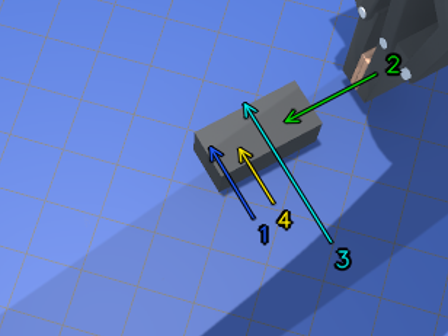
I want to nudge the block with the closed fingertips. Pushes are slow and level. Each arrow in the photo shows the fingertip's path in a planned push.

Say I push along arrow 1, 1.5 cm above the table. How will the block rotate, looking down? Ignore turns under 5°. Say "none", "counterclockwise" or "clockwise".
clockwise
